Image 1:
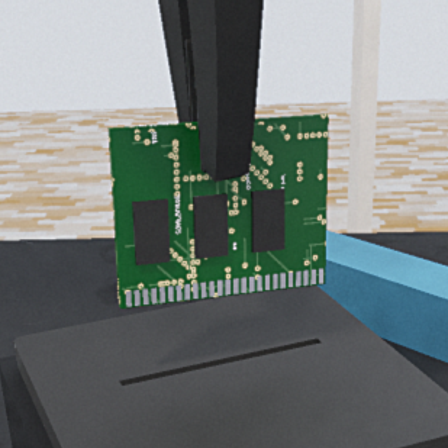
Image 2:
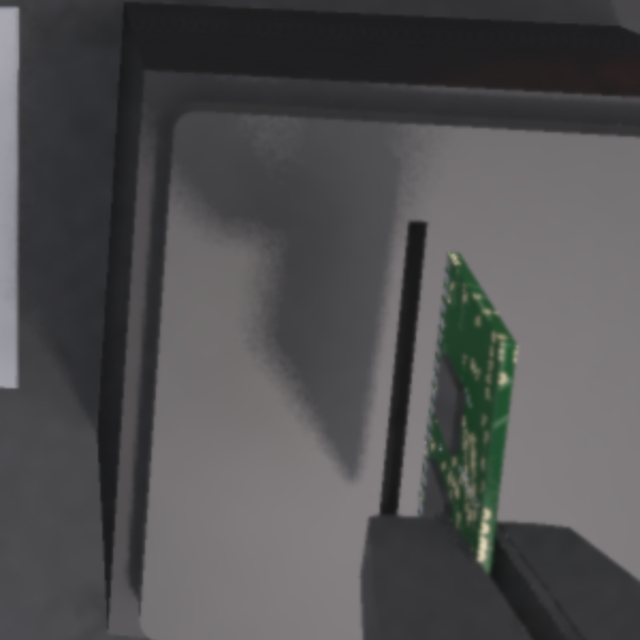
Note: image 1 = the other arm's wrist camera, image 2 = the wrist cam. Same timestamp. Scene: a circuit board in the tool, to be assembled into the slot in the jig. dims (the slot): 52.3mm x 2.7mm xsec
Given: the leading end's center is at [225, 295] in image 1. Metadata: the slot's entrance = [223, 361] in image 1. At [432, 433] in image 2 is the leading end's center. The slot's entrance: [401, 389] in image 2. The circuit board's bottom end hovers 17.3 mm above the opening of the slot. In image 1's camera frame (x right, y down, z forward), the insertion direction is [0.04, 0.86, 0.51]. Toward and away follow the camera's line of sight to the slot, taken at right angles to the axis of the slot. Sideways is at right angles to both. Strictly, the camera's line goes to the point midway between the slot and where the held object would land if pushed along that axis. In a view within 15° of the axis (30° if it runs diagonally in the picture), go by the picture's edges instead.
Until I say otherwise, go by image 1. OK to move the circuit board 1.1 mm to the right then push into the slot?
Not yet. That move goes the wrong way. Tilt the circuit board's rear end 8° nearer to the camera, pivoting on its leading end. Move the circuit board 1.1 mm to the left. Then guide it straight in.
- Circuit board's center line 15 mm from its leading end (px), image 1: [224, 232]
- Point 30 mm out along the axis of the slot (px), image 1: [218, 245]
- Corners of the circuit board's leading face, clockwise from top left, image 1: [121, 307], [320, 283], [323, 284], [123, 308]
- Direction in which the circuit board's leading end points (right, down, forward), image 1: [0.02, 0.92, 0.38]
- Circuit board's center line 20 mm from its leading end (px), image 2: [454, 494]
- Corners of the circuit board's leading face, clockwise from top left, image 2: [446, 255], [459, 257], [418, 607], [406, 604]
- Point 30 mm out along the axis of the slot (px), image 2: [457, 487]
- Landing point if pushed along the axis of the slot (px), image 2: [401, 381]
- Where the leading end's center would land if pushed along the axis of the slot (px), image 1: [227, 360]
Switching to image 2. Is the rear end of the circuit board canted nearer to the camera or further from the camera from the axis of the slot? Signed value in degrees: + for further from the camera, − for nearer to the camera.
-7
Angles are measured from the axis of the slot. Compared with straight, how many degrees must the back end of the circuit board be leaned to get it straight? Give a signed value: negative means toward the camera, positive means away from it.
+7°
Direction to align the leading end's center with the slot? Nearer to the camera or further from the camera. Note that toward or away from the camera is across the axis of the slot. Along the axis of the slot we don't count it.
Further
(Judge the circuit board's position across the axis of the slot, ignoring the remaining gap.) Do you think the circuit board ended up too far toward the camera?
Yes
